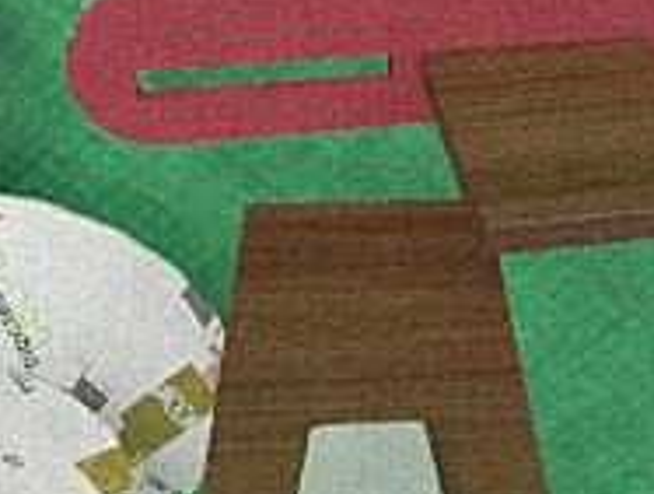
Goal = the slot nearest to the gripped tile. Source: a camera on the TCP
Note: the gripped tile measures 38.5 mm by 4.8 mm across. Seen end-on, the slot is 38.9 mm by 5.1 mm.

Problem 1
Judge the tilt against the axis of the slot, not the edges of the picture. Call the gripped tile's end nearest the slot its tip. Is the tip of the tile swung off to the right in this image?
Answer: Yes.
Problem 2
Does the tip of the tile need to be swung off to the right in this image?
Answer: No.
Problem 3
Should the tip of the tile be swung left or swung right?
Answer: It should be swung left.
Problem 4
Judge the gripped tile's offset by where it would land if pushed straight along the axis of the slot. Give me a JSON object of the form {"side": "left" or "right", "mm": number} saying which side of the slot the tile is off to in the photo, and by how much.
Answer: {"side": "right", "mm": 11.9}
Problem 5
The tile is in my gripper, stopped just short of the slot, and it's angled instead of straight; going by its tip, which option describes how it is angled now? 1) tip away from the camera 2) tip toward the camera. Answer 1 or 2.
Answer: 1
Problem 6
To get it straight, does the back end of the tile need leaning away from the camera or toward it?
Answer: Away from the camera
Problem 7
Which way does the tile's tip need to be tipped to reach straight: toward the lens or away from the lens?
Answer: Toward the lens, by 4°.
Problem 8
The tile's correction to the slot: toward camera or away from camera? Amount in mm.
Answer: Toward camera, 22.5 mm.
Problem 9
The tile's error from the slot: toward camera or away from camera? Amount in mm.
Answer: Away from camera, 22.5 mm.
